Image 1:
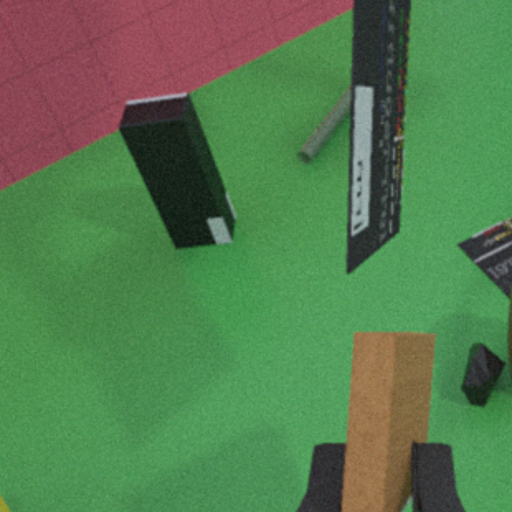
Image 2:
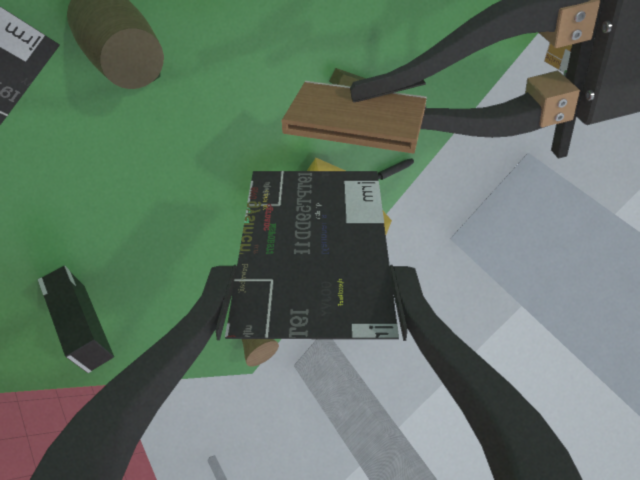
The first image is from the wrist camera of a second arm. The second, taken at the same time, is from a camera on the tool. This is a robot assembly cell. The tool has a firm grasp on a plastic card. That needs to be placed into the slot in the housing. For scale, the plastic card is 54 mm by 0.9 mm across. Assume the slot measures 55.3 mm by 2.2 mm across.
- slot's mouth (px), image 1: (401, 333)
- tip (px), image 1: (376, 250)
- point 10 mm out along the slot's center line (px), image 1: (405, 284)
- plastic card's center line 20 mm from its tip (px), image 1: (380, 156)
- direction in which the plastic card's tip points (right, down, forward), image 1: [-0.05, 0.94, 0.35]
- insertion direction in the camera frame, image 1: [-0.07, 0.99, 0.09]
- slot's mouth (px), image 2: (347, 136)
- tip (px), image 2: (315, 171)
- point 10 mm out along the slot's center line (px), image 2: (341, 149)
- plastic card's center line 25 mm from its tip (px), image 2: (314, 209)
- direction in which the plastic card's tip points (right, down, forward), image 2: [0.00, -0.70, 0.71]
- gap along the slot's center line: 17.5 mm
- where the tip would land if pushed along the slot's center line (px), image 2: (325, 148)
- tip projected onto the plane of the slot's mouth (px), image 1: (370, 330)
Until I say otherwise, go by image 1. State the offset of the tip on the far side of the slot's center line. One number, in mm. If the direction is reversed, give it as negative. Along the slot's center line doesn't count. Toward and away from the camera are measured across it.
11.2
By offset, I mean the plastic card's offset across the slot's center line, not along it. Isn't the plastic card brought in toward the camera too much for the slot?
No
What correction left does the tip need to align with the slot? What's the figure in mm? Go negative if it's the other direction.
-6.7
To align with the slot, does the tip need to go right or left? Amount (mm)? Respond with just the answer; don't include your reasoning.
6.7 mm right
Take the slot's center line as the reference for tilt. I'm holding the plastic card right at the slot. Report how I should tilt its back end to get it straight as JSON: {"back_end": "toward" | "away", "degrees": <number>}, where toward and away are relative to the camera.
{"back_end": "away", "degrees": 15}
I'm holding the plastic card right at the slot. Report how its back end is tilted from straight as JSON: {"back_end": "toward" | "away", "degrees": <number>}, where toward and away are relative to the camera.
{"back_end": "toward", "degrees": 15}
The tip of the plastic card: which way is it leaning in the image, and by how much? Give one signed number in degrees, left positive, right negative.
-2°
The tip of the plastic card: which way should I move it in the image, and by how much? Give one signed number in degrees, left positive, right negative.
2°
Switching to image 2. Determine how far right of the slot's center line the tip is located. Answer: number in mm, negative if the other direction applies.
-6.7
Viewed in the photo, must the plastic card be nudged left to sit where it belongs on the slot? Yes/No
No
